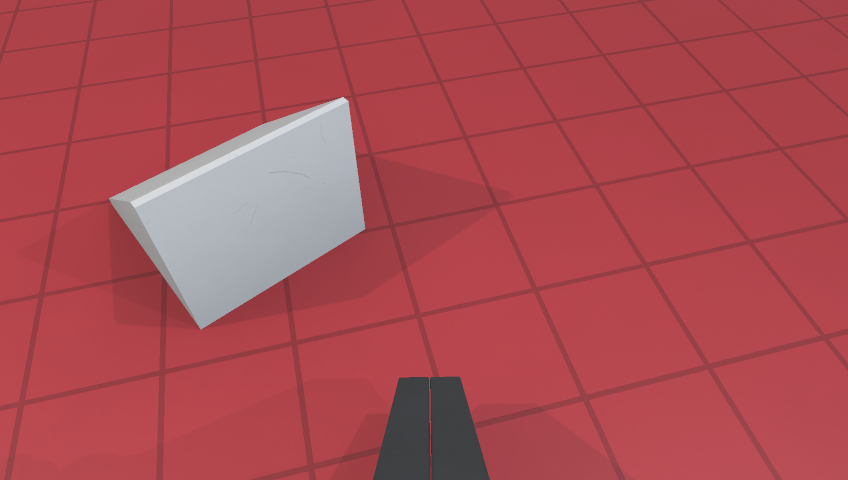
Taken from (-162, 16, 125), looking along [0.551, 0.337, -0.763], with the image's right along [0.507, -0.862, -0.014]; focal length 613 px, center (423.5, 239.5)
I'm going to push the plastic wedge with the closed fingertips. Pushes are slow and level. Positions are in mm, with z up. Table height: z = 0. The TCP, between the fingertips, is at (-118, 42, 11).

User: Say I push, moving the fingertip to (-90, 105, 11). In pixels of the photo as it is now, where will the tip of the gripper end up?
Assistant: (271, 206)

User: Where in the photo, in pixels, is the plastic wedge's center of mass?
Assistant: (237, 195)

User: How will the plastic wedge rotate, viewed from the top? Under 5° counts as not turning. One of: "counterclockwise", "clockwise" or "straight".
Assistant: counterclockwise
